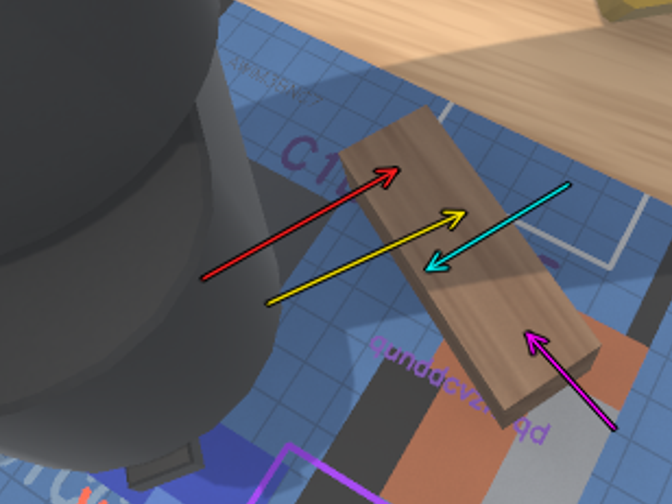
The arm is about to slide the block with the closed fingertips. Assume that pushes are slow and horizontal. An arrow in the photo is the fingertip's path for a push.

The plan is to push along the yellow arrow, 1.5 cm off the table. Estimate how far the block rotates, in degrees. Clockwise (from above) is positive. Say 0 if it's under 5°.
33
